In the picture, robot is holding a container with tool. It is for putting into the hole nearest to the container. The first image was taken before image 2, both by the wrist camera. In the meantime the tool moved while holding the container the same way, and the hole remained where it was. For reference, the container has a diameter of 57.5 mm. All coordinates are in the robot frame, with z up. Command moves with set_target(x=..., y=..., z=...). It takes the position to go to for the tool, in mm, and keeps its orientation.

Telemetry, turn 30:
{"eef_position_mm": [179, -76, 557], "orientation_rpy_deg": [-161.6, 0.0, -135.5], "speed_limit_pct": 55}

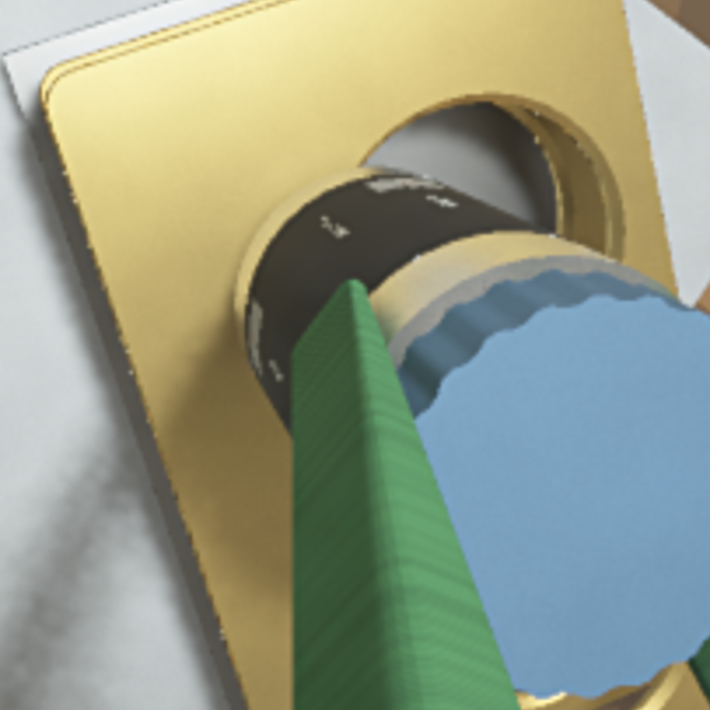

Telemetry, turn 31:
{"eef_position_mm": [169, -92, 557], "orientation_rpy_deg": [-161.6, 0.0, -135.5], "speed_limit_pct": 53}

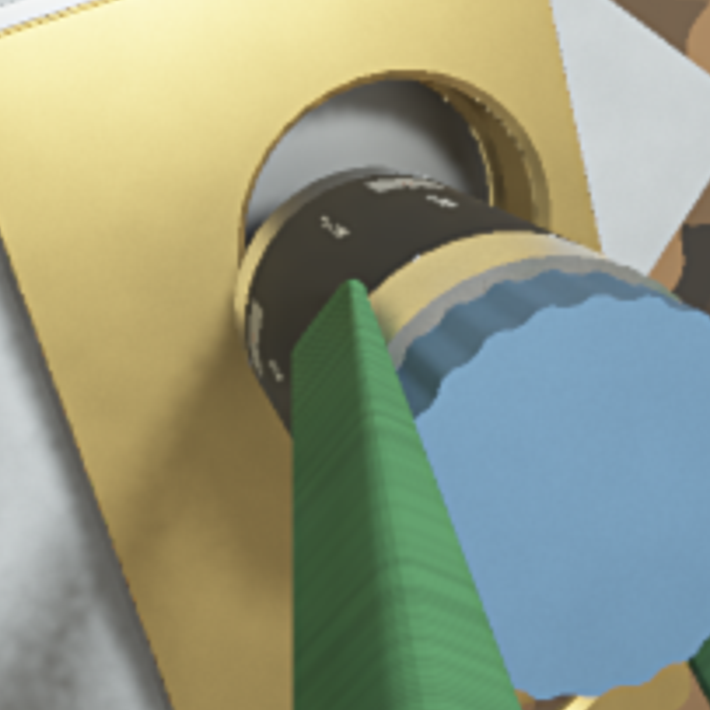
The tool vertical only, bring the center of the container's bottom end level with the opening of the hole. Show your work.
Now at [169, -92, 557]
Move by [0, 0, -2]
x: 169 + 0 = 169
y: -92 + 0 = -92
z: 557 - 2 = 555
So: set_target(x=169, y=-92, z=555)
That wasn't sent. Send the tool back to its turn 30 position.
set_target(x=179, y=-76, z=557)
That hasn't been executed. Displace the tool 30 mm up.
set_target(x=169, y=-92, z=587)
